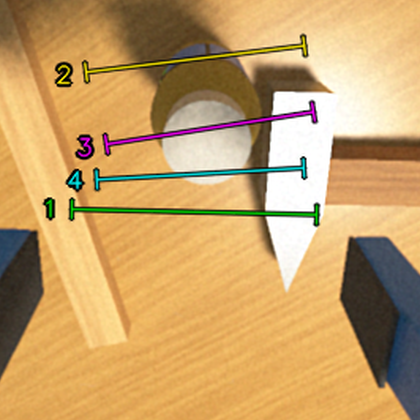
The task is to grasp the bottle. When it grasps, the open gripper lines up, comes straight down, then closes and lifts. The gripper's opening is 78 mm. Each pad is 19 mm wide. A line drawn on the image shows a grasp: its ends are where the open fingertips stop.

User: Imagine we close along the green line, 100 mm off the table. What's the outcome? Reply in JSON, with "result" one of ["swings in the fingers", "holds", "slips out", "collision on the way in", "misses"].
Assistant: {"result": "misses"}
